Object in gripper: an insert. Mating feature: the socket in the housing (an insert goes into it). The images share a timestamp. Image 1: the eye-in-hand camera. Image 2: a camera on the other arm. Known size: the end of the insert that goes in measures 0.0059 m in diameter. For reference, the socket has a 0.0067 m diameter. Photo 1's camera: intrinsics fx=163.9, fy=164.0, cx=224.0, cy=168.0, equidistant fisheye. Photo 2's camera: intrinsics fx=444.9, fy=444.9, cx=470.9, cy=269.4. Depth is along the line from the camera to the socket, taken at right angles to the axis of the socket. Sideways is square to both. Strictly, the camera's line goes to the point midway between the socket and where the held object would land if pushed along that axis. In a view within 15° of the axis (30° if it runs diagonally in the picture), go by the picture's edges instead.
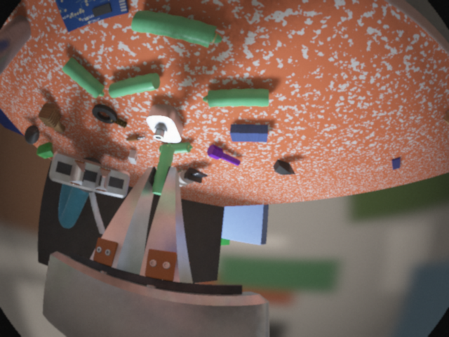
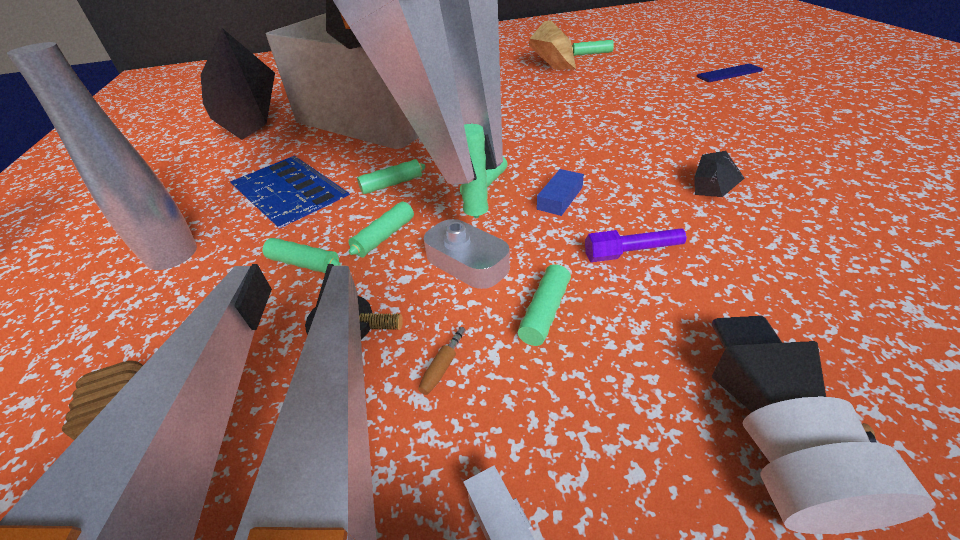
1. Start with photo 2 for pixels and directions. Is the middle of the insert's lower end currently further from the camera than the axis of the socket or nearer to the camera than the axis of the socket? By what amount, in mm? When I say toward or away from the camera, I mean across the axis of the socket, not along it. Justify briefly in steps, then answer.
Photo 2: leading end at x=476, y=216, socket at x=455, y=227
Photo 1: leading end at x=169, y=143, socket at x=158, y=137
Let g be the gap along the axis, d the offset away from photo 2's camera, and s the offset to the right in photo 2
s ≈ 11.5 mm
In photo 2 it looks 4.1 mm out along the axis: 0.81 g + 0.59 d - 0.02 s = 4.1
In photo 1 it looks 2.4 mm out along the axis: 0.9 g - 0.41 d + 0.13 s = 2.4
Solving: g = 2.7 mm, d = 3.7 mm
So: Further, 3.7 mm
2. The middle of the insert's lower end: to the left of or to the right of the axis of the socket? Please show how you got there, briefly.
Leading end at x=476, y=216, socket at x=455, y=227
Gap along the axis ≈ 2.7 mm
Pushed straight in, it lands at x=476, y=221
Its miss has a component of 21.9 px to the right
Scale that way ≈ 1.9 px/mm
Offset = 21.9 / 1.9 = 11.5 mm
So: Right
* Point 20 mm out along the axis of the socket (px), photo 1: x=153, y=157
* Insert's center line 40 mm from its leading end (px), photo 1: x=160, y=184
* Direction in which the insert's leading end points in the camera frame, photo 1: [0.10, -0.94, 0.32]
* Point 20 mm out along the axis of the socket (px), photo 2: x=451, y=194
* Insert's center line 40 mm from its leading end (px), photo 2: x=471, y=146
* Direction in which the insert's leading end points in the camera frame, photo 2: [0.07, 0.74, 0.67]
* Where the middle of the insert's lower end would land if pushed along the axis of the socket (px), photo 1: x=170, y=141
